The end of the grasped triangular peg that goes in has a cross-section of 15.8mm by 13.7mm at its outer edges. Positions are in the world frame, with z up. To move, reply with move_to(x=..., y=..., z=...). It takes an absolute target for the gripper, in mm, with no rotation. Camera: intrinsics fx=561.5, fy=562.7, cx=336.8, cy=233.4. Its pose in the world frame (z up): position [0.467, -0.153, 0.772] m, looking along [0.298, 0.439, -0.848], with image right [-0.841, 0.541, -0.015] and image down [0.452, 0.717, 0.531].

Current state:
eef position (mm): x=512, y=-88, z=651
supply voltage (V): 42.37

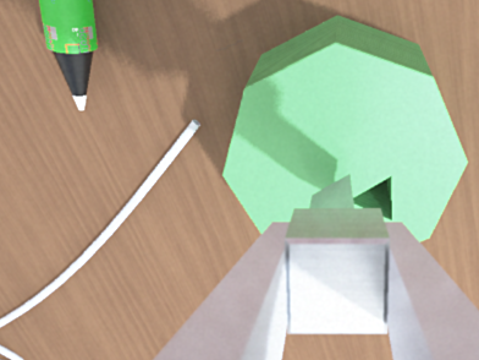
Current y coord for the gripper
-88 mm
